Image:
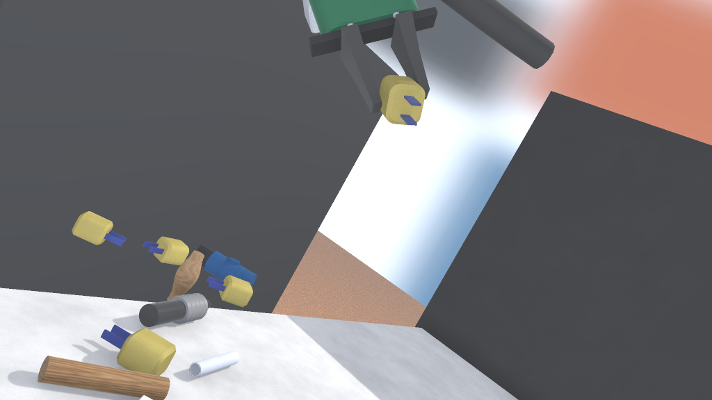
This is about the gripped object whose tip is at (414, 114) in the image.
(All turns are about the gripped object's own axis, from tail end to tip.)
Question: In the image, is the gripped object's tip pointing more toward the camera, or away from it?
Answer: toward

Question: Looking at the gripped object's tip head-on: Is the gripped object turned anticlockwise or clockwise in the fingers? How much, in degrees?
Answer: 19.4 deg clockwise
